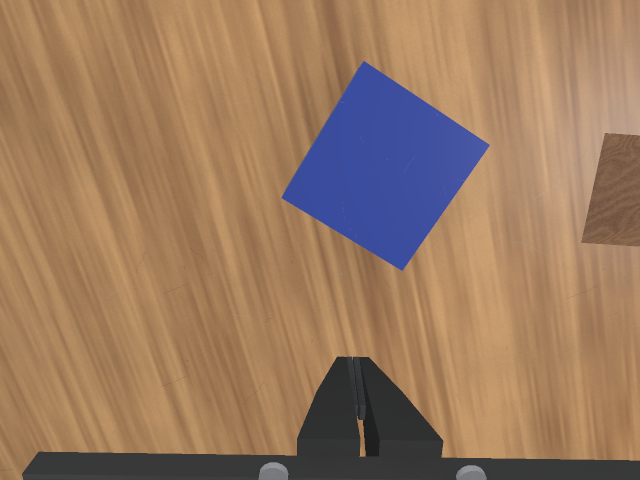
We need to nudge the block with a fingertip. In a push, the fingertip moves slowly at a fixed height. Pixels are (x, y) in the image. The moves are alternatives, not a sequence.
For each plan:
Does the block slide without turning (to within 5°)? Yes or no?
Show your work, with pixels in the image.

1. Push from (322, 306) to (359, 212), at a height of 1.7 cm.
Center of mass: (379, 167)
Looking along the push, its line passes 0.1 cm left of the center of mass.
That leaves almost no lever to turn it.
Answer: Yes

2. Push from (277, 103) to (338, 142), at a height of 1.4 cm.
Center of mass: (379, 167)
The line of the push goes through the center of mass.
That leaves almost no lever to turn it.
Answer: Yes
